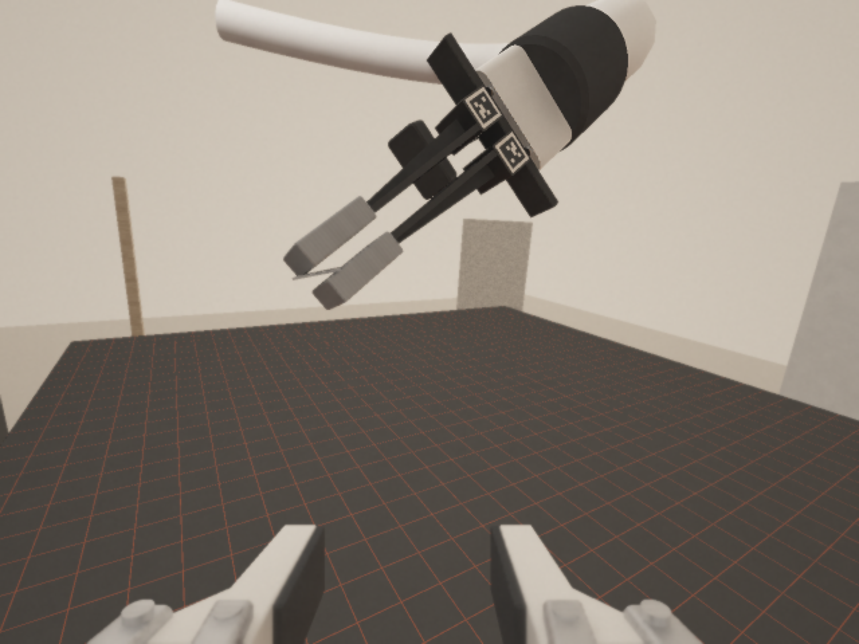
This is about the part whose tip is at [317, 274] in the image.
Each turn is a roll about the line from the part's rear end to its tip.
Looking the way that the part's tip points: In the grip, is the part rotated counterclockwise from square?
yes
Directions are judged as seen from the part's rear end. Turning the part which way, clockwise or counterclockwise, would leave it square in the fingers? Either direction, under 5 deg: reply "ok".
clockwise
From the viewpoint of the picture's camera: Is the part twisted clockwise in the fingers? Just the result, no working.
yes
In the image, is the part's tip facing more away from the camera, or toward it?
toward
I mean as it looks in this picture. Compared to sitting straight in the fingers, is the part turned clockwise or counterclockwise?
clockwise
